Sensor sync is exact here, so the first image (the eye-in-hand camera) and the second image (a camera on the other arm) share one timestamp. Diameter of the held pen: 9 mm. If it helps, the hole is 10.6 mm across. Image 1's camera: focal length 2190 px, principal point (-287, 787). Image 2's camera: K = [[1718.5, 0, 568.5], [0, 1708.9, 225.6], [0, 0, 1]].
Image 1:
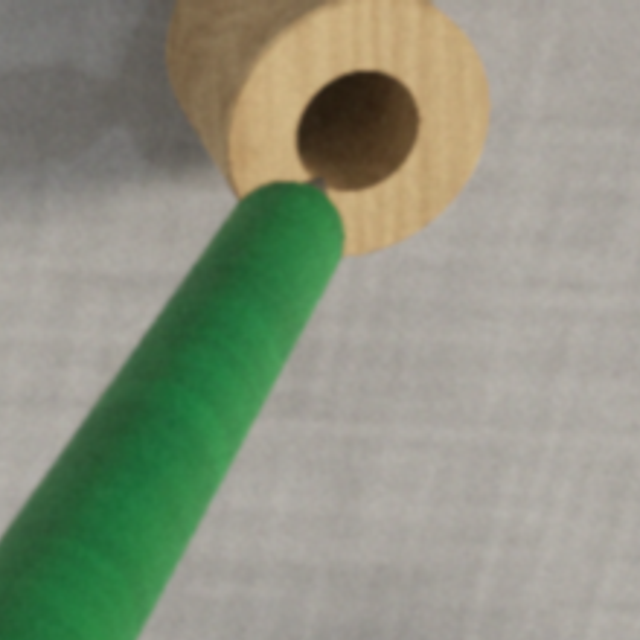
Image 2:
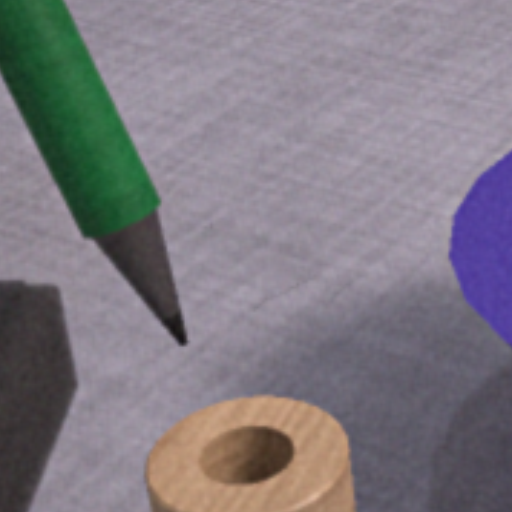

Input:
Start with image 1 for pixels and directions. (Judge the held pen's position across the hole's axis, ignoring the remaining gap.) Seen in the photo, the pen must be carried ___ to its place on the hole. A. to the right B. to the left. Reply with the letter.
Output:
A
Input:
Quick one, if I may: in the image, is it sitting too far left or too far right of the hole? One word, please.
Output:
left
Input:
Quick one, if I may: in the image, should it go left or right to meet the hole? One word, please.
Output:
right
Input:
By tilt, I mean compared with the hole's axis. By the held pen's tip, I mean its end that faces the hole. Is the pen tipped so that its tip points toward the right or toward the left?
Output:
Its tip points toward the right.
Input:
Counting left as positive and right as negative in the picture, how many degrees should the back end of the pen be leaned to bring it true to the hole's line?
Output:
-22°
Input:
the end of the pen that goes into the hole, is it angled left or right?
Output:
right
